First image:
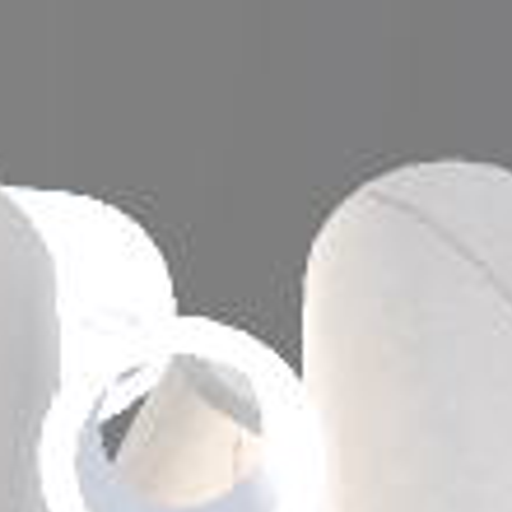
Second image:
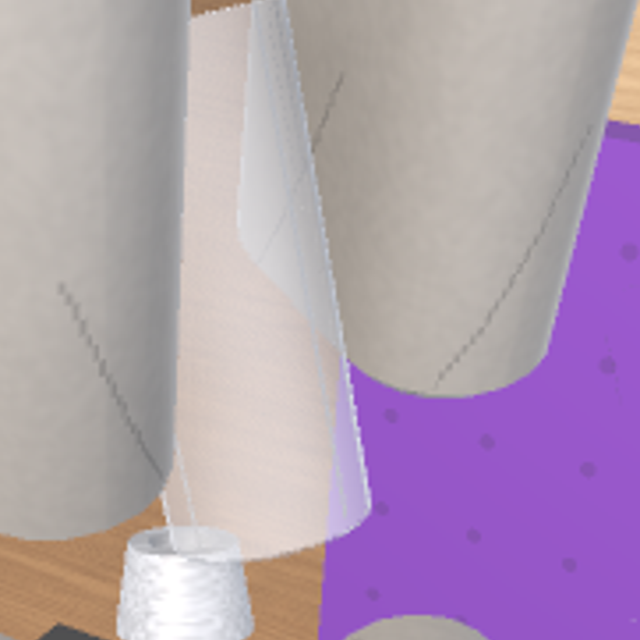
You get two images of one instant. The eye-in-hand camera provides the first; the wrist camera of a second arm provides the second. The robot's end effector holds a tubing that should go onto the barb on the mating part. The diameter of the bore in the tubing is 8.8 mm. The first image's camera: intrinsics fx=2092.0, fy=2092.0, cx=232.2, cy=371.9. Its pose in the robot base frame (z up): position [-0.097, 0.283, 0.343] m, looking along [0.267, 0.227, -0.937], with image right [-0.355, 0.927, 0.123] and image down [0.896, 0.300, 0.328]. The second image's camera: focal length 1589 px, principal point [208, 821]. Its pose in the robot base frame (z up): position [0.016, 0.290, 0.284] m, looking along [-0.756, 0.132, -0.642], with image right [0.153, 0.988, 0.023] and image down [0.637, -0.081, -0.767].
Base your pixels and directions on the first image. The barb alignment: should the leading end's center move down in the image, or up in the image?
Up
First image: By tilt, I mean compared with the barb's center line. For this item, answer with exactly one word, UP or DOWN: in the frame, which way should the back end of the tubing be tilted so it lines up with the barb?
DOWN
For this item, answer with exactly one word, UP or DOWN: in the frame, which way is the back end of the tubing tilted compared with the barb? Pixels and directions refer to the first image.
UP
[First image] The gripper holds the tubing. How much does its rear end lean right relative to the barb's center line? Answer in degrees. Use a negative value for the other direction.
-10
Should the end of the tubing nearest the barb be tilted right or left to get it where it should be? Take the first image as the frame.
left
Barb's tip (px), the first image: [111, 344]
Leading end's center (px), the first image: [182, 424]
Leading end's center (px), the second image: [271, 528]
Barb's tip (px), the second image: [182, 540]
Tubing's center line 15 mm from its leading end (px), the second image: [218, 260]
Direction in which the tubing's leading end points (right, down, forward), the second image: [0.21, 0.87, 0.45]
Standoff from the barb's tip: 1 mm
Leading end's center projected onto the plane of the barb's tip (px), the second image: [271, 549]
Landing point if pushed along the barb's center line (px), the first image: [177, 421]
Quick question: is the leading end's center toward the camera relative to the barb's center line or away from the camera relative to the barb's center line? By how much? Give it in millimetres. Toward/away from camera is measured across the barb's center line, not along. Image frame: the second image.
Toward, 2 mm
